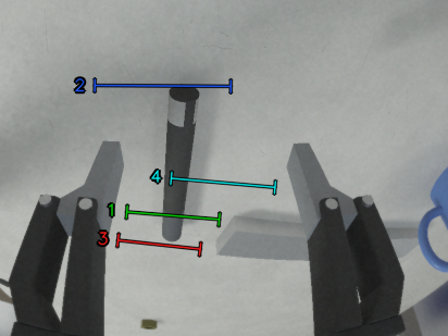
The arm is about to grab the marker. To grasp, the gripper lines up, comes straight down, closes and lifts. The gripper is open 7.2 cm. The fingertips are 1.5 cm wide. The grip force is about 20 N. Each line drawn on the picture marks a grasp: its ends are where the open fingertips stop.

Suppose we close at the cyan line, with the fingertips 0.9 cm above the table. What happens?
A finger hits the marker on the way in.
